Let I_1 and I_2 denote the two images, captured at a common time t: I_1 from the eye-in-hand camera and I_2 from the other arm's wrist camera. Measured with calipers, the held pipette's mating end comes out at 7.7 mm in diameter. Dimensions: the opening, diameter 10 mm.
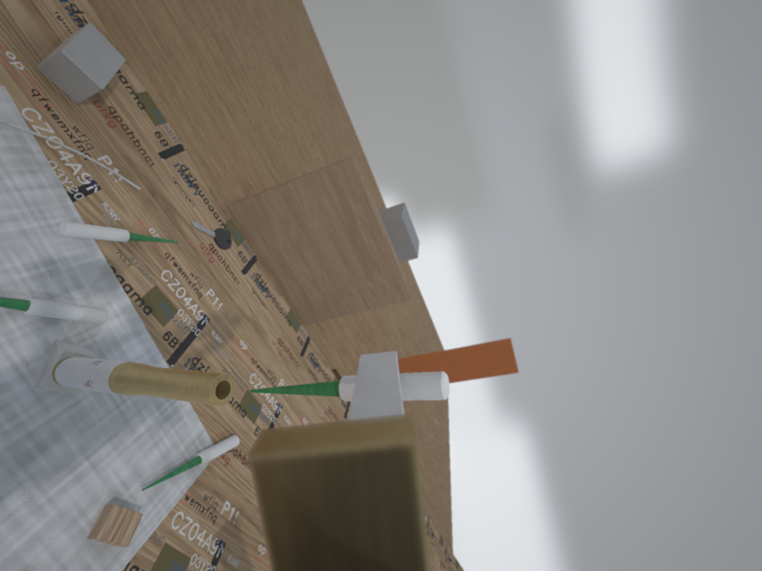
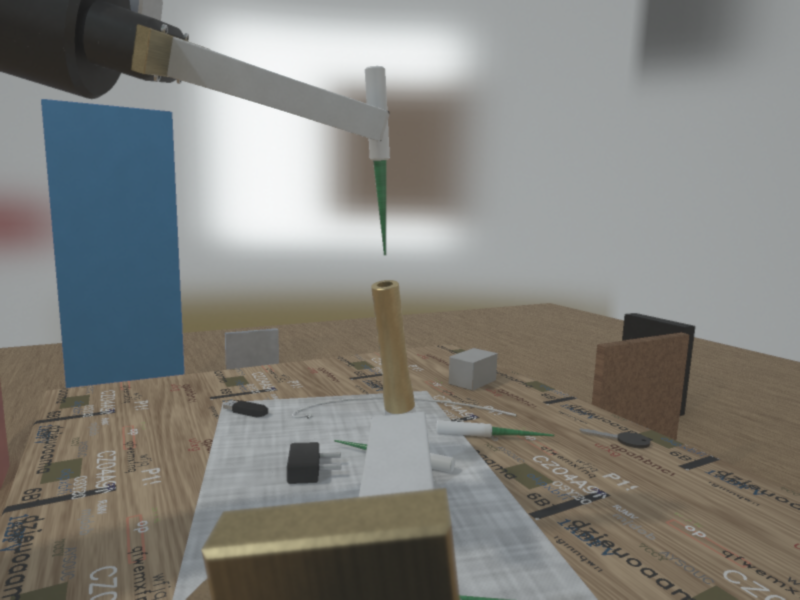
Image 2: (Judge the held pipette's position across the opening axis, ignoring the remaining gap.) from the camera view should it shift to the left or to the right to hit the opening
to the left

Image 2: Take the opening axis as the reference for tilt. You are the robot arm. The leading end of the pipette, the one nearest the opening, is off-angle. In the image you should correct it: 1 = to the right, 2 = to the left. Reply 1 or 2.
1

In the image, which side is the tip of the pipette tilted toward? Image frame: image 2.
Left

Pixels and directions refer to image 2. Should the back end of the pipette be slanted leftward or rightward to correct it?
It should be slanted leftward.

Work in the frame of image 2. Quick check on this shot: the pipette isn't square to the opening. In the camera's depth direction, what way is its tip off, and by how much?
Toward the camera, 5°

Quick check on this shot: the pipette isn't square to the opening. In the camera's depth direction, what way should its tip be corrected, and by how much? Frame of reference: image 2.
Away from the camera, 5°
